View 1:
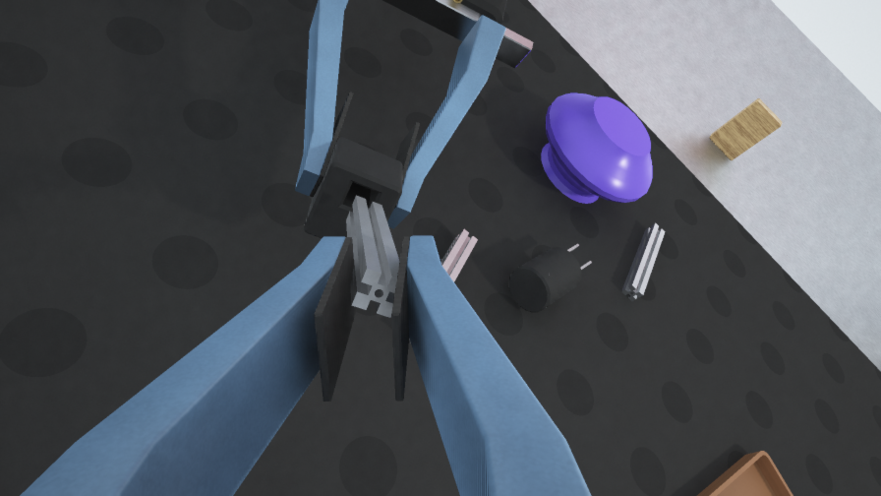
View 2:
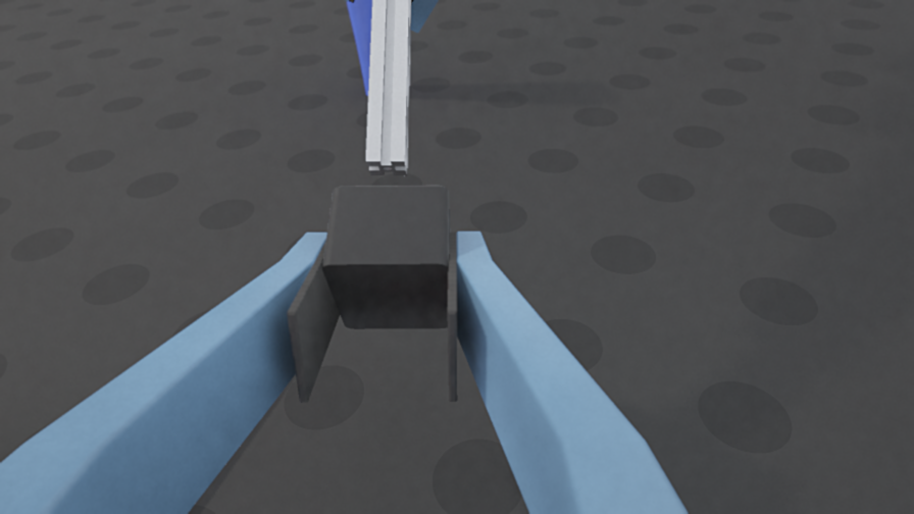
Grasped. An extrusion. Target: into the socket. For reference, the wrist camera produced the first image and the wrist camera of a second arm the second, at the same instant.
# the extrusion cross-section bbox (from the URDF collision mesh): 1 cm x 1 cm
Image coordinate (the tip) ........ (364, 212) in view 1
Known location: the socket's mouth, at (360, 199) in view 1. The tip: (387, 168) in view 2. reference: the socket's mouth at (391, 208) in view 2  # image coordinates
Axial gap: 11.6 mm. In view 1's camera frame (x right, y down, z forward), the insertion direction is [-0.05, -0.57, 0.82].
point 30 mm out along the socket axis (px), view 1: (353, 244)
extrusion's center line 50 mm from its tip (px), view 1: (372, 257)
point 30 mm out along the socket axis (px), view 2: (396, 124)
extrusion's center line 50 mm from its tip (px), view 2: (392, 6)
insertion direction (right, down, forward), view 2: [0.00, 0.85, -0.53]
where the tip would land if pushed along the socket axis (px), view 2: (384, 203)
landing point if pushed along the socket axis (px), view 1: (366, 196)
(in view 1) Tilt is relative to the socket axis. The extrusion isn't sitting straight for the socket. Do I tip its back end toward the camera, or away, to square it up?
Away
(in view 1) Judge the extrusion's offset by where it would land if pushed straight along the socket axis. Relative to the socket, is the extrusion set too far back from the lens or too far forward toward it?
Too far forward toward the lens, 2 mm.
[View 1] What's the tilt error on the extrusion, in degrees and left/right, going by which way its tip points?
4.3° left
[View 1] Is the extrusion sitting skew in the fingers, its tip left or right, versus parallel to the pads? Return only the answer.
left
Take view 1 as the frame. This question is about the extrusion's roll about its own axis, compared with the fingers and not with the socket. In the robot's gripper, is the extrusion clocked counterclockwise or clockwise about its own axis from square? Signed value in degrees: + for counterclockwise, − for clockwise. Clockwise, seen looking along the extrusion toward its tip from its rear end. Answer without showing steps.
-24.1
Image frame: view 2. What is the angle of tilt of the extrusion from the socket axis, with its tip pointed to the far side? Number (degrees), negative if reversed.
17.8
